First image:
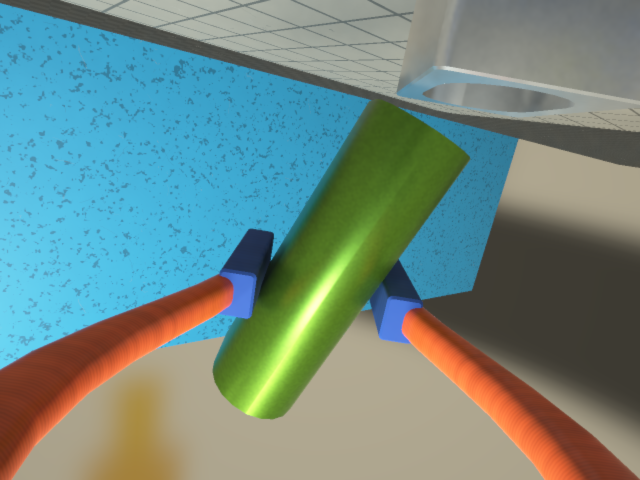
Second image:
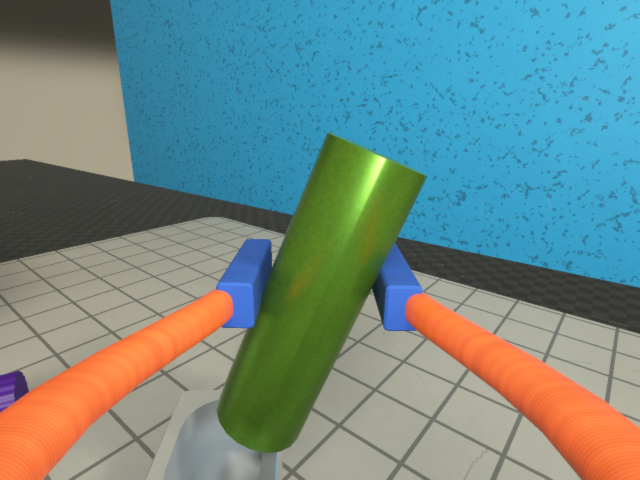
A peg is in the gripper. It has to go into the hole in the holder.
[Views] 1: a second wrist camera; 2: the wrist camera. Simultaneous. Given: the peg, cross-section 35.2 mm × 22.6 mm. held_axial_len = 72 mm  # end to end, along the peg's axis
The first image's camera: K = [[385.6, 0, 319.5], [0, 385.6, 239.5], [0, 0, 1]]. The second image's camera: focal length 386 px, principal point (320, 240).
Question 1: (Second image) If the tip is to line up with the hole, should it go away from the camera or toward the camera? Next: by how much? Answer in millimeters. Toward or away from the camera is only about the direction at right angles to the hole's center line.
toward, 6.8 mm

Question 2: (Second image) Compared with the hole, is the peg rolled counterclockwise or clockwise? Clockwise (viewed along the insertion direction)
clockwise

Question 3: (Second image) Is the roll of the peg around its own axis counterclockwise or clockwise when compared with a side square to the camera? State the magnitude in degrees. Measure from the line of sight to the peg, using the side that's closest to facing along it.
counterclockwise, 8°

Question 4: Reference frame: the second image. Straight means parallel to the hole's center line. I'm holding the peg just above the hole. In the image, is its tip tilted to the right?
No

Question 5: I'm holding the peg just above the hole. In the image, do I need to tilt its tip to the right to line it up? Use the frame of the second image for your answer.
Yes
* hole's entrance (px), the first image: (488, 99)
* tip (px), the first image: (415, 128)
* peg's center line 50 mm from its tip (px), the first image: (299, 303)
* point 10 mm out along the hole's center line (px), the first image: (473, 152)
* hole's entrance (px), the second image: (218, 446)
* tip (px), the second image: (263, 398)
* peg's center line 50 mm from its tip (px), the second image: (335, 237)
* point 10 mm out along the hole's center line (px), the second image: (216, 414)
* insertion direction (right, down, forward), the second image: [-0.02, 0.95, 0.31]
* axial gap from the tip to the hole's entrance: 7.3 mm
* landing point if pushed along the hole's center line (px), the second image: (264, 419)
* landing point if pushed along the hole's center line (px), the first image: (423, 94)
